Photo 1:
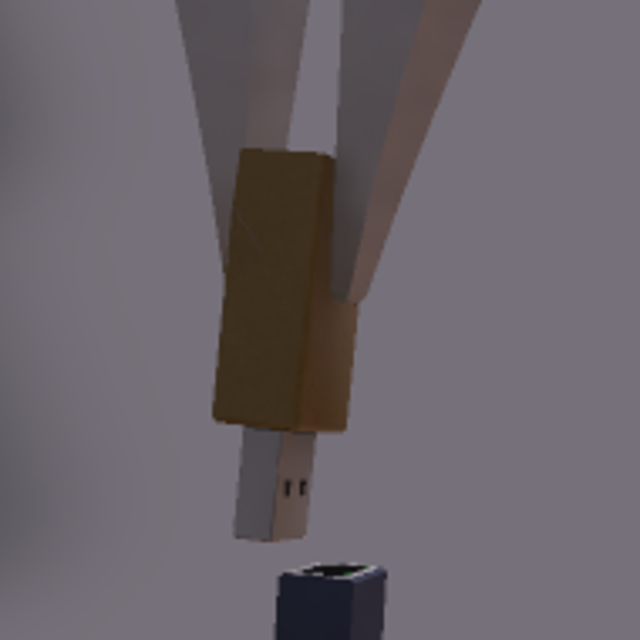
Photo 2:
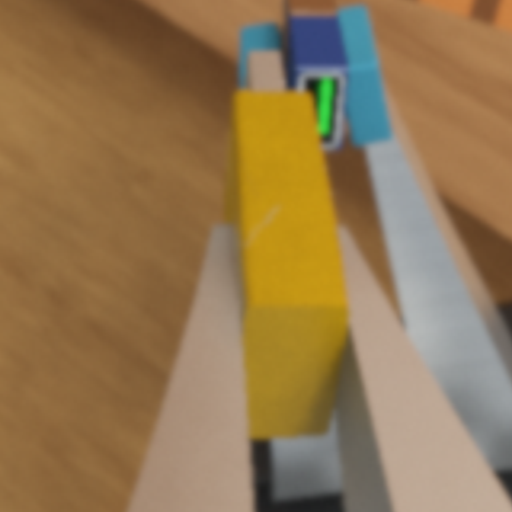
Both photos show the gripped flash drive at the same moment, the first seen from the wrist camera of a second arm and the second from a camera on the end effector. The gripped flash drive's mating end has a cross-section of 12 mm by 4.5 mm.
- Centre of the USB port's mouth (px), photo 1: x=334, y=570
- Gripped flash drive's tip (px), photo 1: x=270, y=538
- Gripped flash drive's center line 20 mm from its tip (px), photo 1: x=288, y=354
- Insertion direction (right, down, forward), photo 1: [-0.06, 1.00, 0.06]
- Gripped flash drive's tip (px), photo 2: x=260, y=85
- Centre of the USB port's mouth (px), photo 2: x=319, y=110
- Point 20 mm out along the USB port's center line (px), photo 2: x=336, y=225
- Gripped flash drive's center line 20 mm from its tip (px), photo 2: x=271, y=198
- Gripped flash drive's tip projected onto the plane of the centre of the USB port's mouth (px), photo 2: x=260, y=74
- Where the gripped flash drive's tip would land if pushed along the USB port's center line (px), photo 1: x=269, y=558
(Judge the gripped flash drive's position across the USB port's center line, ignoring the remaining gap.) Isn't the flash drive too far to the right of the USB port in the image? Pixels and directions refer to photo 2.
No
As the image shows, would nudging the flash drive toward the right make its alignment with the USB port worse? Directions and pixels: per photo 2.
No
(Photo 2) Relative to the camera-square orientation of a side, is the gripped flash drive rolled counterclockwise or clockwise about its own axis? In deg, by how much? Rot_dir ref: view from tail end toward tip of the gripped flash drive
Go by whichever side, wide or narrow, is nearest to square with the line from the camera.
9.2° clockwise
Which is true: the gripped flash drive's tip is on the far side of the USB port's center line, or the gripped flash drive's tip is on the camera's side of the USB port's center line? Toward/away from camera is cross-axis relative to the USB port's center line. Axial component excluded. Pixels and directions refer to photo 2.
Camera's side
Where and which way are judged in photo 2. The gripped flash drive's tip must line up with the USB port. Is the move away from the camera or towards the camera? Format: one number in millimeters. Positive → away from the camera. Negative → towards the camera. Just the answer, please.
7.6
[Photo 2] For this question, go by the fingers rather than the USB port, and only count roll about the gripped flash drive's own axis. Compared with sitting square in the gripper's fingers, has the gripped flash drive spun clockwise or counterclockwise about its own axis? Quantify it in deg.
0.0°
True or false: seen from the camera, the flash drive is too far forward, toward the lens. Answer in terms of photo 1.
False
